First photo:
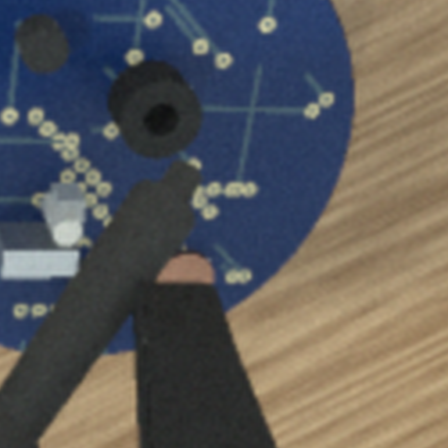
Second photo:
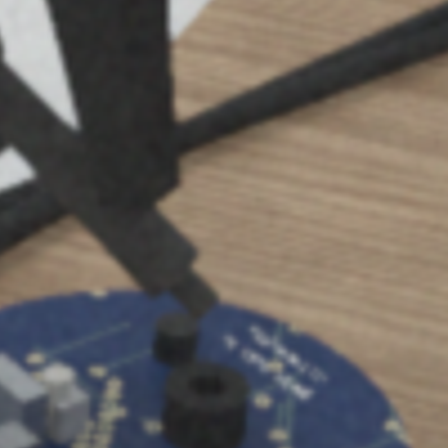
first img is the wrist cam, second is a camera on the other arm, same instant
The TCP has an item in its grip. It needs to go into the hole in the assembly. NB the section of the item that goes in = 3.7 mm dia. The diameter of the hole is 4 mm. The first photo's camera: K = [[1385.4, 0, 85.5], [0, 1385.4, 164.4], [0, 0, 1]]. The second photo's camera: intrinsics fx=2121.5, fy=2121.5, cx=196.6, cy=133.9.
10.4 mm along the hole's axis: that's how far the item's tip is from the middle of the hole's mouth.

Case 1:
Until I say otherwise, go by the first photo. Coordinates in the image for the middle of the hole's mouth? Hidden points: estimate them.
(161, 120)
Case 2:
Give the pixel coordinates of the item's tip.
(187, 172)
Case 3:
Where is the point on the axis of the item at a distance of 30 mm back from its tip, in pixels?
(32, 395)
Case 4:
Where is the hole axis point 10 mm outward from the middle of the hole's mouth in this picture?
(186, 160)
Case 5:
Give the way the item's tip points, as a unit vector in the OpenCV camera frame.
[0.51, -0.68, 0.53]
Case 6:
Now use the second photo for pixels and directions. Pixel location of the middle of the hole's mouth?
(207, 385)
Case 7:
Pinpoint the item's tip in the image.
(207, 308)
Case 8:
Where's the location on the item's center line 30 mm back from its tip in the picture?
(10, 105)
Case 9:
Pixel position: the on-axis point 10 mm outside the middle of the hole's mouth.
(214, 307)
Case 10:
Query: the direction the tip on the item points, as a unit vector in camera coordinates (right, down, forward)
[0.68, 0.71, 0.16]
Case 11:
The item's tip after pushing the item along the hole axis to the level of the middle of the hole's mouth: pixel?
(200, 389)
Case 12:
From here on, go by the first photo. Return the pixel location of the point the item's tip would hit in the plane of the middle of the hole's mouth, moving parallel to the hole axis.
(161, 130)
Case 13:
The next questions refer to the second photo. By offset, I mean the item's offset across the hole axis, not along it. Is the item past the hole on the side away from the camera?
No
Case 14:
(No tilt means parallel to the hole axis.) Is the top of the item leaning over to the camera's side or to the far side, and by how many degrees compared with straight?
To the far side, 13 degrees.
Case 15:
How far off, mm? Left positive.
1 mm
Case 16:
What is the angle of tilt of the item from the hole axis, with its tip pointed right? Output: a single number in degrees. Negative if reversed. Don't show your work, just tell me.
48
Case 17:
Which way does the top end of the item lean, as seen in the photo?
Left
